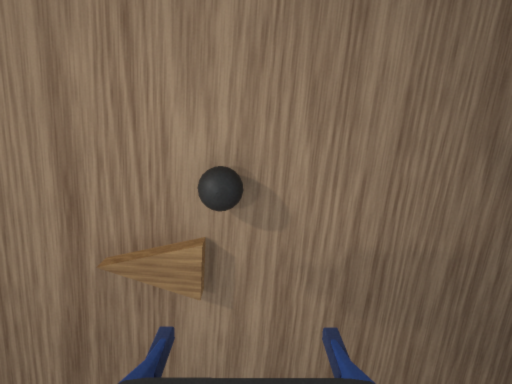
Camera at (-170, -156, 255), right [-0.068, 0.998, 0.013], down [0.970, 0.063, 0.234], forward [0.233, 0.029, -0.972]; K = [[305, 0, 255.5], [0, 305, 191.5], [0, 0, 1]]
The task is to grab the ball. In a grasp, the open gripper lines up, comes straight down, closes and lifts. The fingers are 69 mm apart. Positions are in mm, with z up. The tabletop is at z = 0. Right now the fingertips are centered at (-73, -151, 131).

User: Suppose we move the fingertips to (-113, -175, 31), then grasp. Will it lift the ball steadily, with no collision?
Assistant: No.
